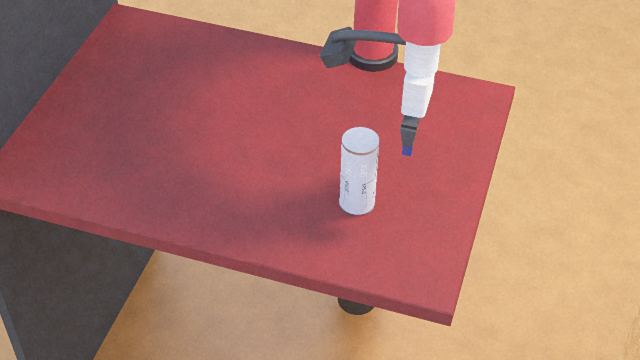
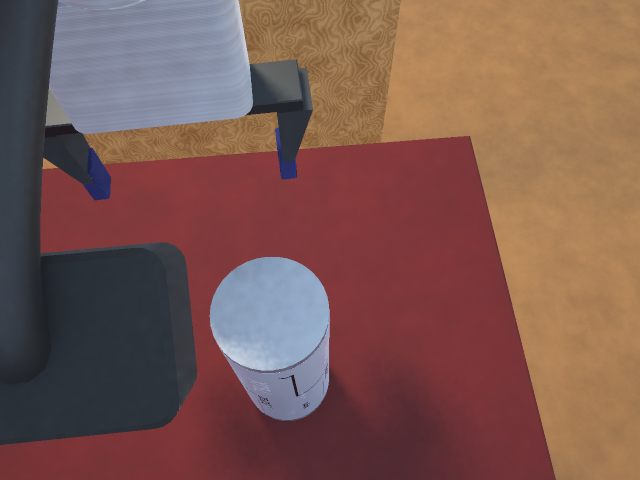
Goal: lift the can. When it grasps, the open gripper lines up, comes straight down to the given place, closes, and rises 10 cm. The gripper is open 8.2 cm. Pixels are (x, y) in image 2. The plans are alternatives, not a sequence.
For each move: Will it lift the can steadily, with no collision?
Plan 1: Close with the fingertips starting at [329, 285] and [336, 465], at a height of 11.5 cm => No
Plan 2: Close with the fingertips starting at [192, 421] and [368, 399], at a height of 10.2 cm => No
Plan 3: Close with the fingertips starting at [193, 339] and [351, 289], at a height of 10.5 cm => Yes
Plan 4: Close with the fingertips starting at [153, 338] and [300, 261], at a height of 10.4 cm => No
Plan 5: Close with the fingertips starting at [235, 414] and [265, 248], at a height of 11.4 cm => Yes
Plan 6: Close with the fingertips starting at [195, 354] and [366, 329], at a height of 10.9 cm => Yes
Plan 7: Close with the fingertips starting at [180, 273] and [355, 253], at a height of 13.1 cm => No
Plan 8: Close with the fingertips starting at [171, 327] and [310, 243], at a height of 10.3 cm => No
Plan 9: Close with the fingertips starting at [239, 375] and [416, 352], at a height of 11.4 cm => No
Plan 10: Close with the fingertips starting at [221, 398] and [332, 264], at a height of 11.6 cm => Yes
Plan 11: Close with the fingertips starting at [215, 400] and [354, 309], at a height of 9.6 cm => Yes
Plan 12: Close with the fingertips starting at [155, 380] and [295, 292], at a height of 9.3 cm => No
